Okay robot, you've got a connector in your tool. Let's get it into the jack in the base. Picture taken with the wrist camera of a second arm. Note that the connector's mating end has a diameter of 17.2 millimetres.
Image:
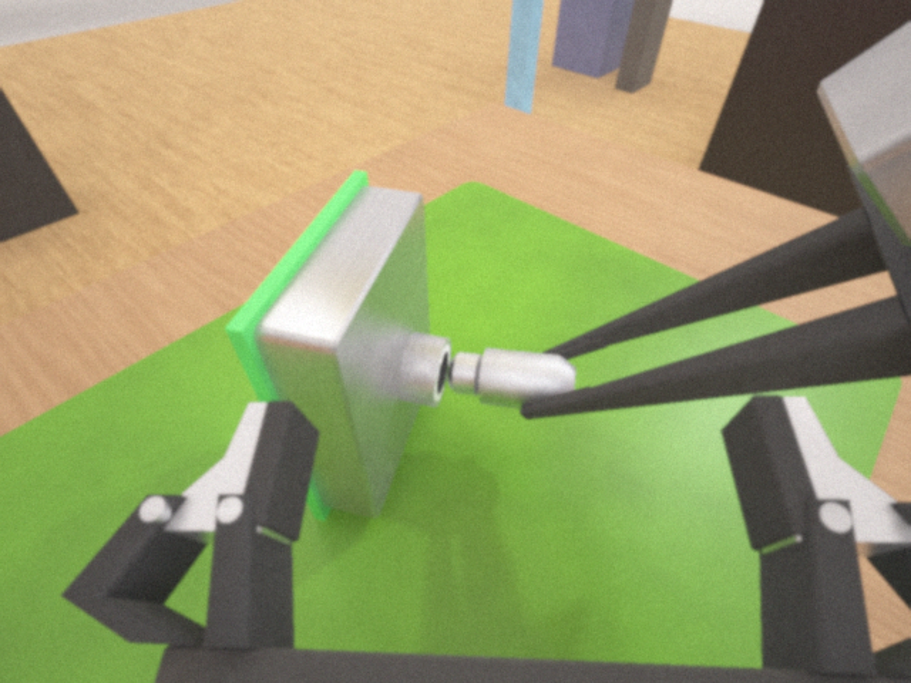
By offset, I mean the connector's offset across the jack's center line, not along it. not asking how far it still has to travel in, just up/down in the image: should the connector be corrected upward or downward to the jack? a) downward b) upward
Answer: a

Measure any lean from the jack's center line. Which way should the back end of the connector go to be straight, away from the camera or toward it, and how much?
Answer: Away from the camera, 5 degrees.

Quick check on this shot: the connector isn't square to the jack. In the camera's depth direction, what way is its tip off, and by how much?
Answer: Away from the camera, 5°

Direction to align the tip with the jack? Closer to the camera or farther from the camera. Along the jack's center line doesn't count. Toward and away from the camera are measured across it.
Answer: closer

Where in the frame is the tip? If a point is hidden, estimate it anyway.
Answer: (451, 372)

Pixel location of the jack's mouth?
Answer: (442, 372)

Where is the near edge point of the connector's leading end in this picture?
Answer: (448, 371)

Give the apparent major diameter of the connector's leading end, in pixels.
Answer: 29 px

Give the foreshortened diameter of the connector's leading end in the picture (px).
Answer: 7 px

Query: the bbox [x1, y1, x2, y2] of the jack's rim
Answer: [436, 350, 448, 394]

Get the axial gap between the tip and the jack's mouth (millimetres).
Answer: 1.6 mm

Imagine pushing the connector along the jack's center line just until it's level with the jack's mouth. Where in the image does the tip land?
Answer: (447, 371)

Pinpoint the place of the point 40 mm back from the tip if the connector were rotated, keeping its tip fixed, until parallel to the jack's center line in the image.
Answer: (547, 390)
